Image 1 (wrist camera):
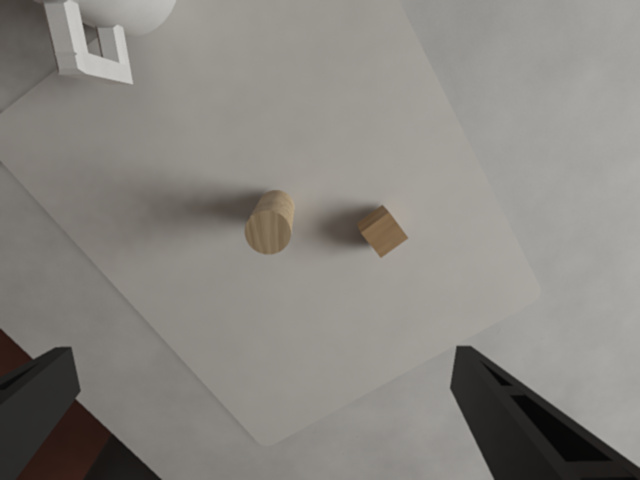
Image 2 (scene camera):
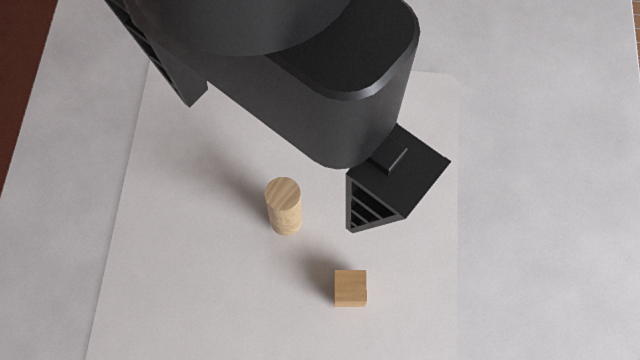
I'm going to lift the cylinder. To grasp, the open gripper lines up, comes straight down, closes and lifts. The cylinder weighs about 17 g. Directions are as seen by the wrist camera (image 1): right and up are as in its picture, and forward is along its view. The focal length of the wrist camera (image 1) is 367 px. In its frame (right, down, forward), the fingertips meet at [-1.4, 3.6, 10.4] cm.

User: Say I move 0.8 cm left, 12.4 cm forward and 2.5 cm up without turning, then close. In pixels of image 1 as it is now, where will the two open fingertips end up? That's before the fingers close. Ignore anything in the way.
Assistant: [197, 257] and [368, 258]

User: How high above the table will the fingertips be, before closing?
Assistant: 3.1 cm

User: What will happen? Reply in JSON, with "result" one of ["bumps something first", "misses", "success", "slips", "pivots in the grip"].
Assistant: {"result": "misses"}

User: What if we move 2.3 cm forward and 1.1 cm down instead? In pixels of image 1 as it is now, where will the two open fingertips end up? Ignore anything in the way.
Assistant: [120, 379] and [429, 377]

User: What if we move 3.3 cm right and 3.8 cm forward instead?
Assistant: [228, 334] and [501, 333]
